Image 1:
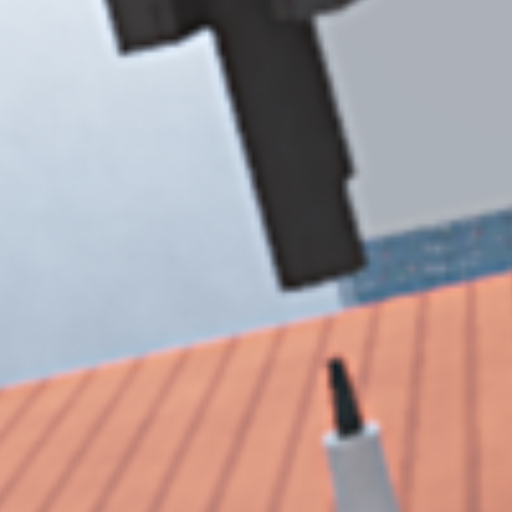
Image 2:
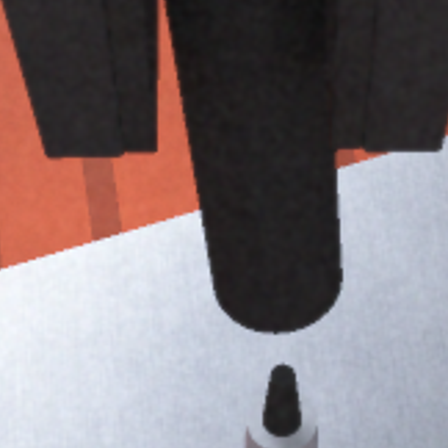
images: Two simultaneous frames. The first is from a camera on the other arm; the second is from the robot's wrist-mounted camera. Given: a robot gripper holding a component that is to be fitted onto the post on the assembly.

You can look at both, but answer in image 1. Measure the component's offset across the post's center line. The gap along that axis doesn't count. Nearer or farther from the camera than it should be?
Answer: farther

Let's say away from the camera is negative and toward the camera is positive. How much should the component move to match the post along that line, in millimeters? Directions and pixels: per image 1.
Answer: +5 mm

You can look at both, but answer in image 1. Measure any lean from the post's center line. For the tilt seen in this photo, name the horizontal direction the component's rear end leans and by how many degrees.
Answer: Left, 3°

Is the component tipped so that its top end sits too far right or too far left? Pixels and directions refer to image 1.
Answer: left

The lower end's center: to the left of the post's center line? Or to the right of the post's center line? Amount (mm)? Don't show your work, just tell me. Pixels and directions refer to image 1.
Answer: Right, 1 mm

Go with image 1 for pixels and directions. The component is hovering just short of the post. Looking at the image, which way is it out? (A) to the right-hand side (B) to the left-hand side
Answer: A

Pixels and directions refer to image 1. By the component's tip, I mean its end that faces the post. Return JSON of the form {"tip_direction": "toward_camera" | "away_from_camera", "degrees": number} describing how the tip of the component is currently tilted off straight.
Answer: {"tip_direction": "toward_camera", "degrees": 5}

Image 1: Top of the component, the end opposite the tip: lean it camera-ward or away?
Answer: Camera-ward
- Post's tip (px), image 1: (334, 358)
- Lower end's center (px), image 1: (324, 279)
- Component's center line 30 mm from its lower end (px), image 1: (262, 46)
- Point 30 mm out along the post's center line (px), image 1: (282, 119)
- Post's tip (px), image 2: (282, 375)
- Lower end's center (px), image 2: (277, 280)
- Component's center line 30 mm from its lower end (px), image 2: (251, 51)
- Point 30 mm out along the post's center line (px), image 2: (286, 197)
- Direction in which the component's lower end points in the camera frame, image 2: [0.07, 0.48, 0.88]
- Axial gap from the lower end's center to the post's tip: 9 mm
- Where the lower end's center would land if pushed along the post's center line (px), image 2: (277, 328)
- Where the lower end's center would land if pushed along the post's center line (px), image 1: (339, 347)
